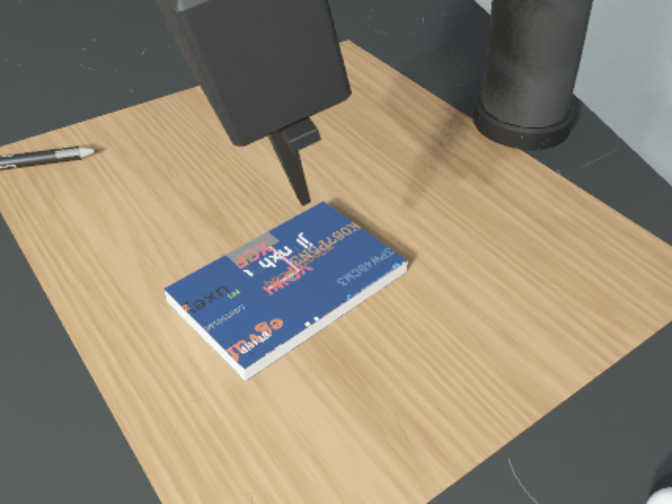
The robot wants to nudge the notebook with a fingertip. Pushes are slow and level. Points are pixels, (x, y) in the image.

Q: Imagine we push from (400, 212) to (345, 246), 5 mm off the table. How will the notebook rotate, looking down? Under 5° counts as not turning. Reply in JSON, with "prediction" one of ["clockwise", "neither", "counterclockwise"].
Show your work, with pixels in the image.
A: In the image, it goes mostly left.
The center of mass is at (289, 280).
The push's line passes through the center of mass.
Pushing left, through the center of mass, slides it with almost no turn.
Answer: {"prediction": "neither"}
